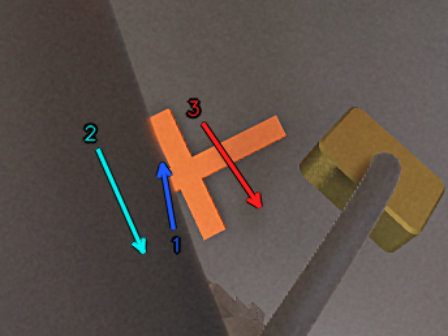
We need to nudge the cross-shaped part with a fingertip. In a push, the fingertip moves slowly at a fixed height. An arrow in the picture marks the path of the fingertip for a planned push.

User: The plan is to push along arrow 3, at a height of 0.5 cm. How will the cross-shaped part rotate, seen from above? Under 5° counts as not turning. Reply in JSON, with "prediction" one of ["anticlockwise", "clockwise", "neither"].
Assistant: {"prediction": "clockwise"}
